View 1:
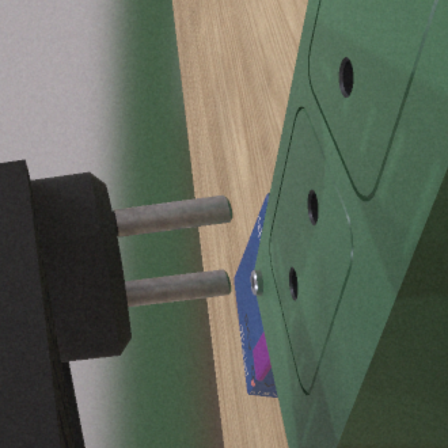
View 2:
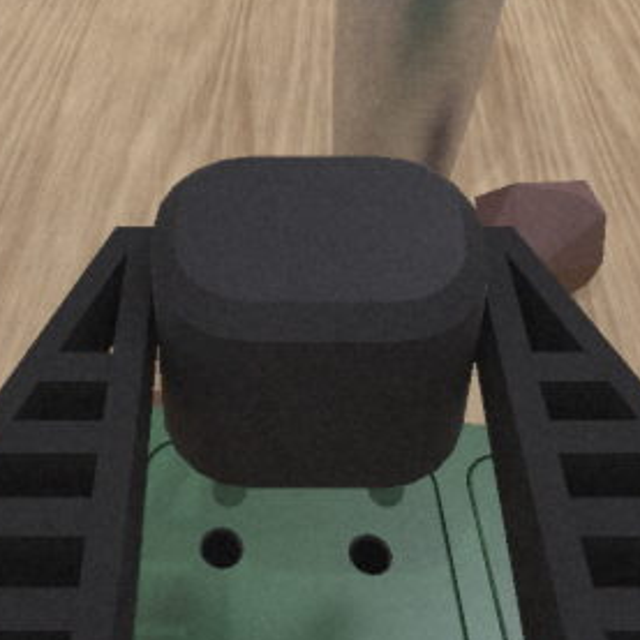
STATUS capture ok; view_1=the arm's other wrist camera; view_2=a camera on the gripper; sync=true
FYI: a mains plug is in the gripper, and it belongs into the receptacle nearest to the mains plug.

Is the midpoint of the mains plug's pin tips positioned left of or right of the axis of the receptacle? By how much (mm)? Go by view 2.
Right, 0.2 mm
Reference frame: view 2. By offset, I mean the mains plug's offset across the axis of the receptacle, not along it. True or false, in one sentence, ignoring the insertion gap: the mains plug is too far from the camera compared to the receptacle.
False, it is not too far from the camera.
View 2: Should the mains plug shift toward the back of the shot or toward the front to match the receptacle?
Toward the back
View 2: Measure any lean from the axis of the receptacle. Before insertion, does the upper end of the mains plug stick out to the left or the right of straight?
left
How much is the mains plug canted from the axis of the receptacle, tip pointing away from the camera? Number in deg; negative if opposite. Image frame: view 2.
11
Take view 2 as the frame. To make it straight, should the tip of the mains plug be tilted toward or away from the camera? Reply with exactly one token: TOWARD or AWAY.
TOWARD
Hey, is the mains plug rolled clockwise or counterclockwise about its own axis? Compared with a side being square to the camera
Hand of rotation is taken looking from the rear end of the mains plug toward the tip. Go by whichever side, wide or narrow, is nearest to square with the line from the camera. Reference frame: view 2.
Counterclockwise
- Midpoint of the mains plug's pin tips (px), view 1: (228, 246)
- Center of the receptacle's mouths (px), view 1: (302, 247)
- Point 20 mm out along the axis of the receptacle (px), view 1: (178, 238)
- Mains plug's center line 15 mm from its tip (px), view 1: (140, 258)
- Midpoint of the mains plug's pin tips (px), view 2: (307, 491)
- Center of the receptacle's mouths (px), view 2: (296, 551)
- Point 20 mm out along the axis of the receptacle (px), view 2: (315, 436)
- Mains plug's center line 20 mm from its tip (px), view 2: (311, 393)
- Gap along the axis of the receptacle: 11.9 mm
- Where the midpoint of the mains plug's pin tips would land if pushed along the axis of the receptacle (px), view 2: (296, 558)
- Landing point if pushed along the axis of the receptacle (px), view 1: (304, 252)
